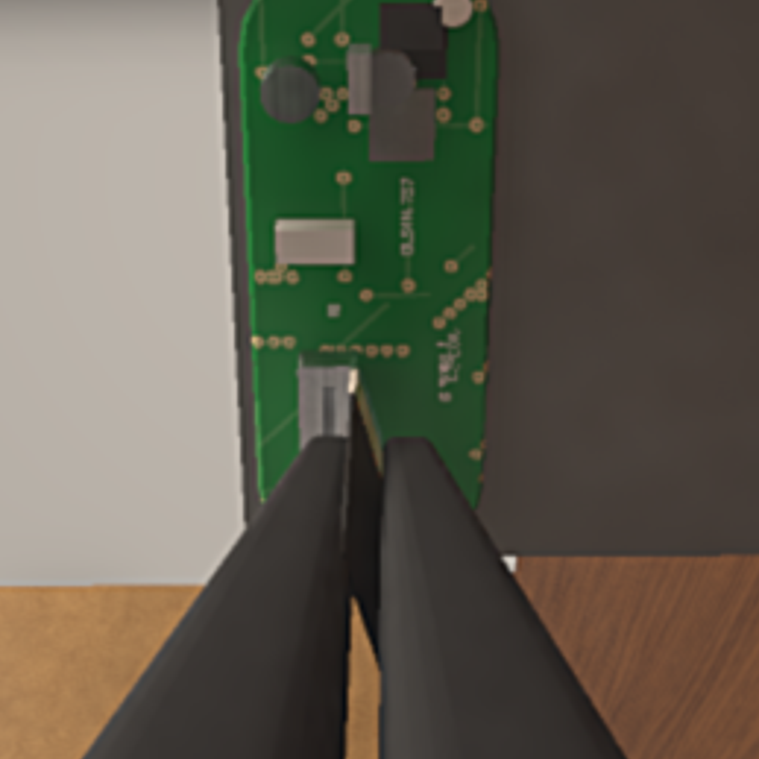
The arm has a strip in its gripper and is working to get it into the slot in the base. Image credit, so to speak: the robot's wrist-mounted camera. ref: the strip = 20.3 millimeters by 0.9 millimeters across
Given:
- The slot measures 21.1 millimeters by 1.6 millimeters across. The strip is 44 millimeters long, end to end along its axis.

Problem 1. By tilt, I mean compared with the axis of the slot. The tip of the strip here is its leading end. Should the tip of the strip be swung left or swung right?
It should be swung left.
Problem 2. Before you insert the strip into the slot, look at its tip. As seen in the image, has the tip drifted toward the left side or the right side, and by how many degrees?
The right side, 2 degrees
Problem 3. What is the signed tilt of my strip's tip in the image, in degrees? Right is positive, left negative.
2°
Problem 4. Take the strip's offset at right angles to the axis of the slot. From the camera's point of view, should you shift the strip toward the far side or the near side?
The far side
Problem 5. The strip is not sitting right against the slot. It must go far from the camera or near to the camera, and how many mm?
Far from the camera, by 6 mm.
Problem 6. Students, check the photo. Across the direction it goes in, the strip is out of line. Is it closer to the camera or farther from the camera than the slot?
Closer
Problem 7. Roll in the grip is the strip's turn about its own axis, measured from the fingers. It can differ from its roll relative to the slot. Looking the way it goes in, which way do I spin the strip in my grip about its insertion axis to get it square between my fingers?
Clockwise
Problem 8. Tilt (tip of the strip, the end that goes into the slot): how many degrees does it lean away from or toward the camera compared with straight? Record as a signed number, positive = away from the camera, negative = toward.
2°
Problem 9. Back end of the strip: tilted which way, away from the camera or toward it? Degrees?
Toward the camera, 2°
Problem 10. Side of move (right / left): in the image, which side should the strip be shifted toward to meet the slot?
Left
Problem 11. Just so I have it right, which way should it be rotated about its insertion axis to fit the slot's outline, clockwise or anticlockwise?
Clockwise
